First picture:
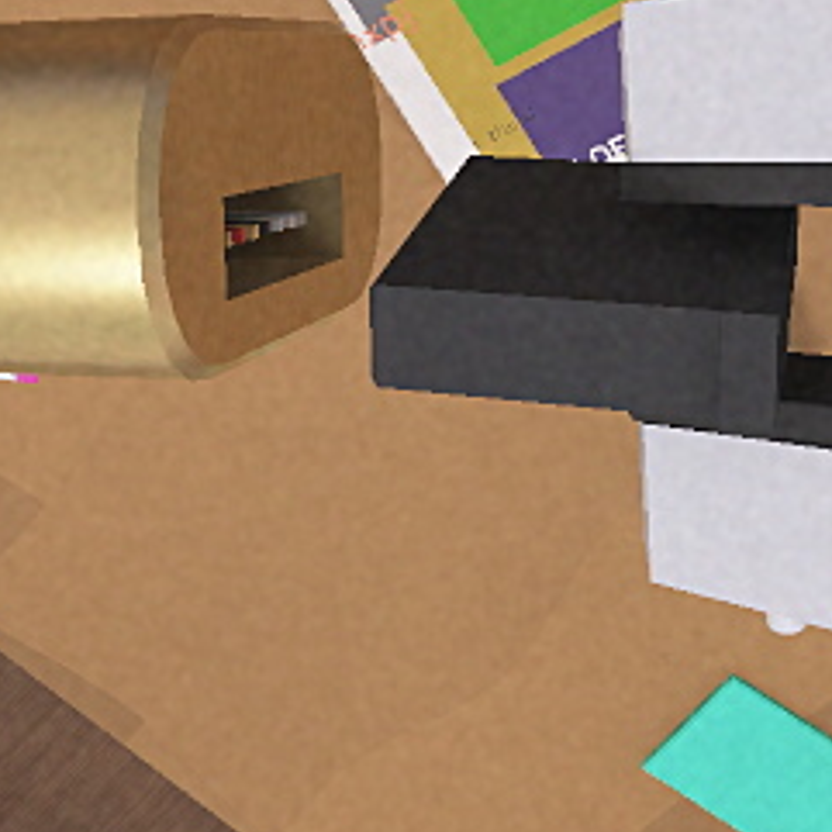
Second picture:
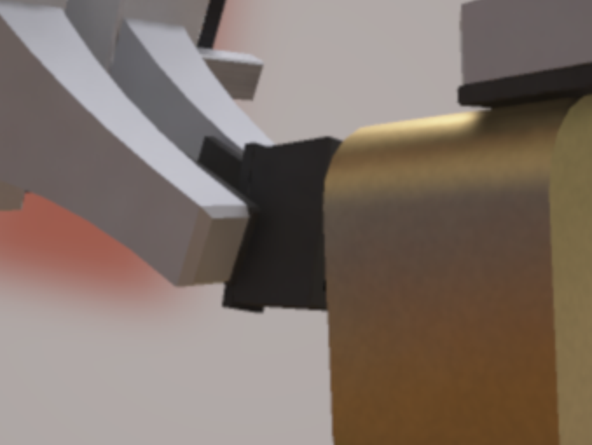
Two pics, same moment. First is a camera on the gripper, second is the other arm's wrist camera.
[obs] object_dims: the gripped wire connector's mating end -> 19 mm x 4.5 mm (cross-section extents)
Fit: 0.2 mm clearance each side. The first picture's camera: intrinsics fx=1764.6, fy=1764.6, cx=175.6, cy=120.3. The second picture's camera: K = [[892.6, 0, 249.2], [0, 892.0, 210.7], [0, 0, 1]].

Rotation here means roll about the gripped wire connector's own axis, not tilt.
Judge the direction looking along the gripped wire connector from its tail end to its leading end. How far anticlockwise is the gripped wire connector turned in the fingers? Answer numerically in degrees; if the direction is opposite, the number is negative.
13
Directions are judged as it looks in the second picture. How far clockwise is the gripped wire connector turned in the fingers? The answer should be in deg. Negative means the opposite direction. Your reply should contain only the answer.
13
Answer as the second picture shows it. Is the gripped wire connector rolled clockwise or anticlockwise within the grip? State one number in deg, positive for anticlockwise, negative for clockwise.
-13
